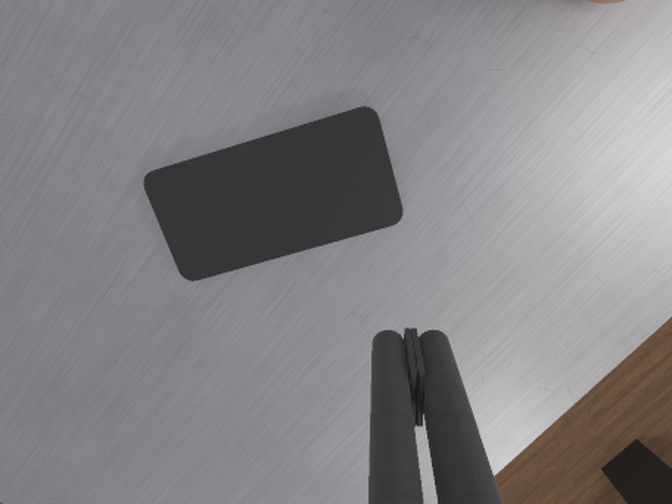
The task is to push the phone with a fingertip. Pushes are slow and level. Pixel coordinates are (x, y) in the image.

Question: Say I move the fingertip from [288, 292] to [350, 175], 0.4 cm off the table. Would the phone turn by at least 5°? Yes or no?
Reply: Yes

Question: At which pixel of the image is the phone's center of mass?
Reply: [275, 198]
